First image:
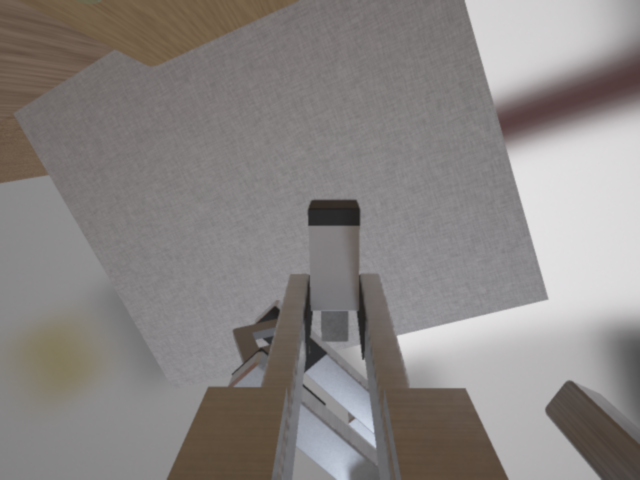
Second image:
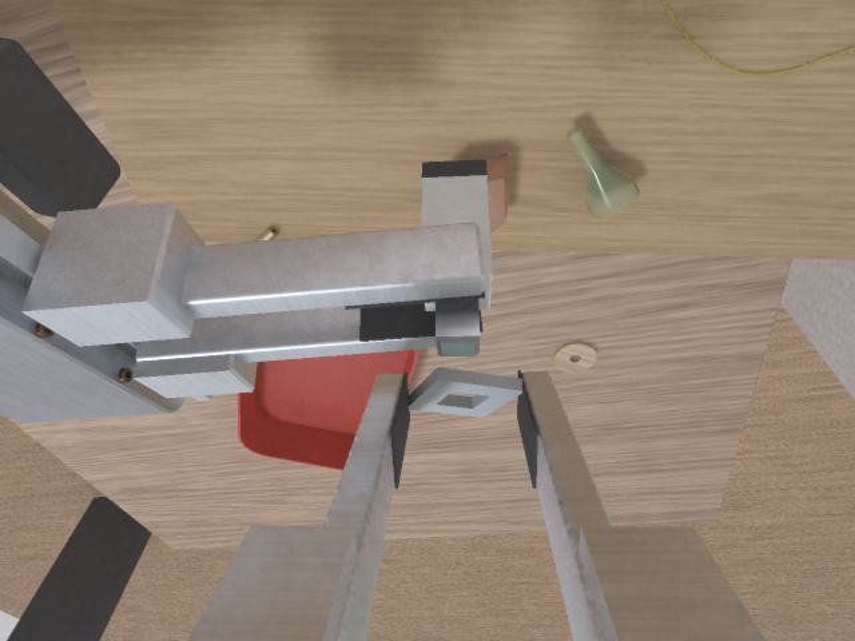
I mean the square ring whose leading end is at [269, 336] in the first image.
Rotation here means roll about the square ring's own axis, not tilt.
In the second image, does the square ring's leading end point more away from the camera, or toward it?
away

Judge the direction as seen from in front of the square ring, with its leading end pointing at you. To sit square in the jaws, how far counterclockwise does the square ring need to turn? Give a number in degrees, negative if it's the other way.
-24.7

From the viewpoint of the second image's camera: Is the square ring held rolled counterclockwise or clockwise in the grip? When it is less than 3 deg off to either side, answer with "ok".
clockwise
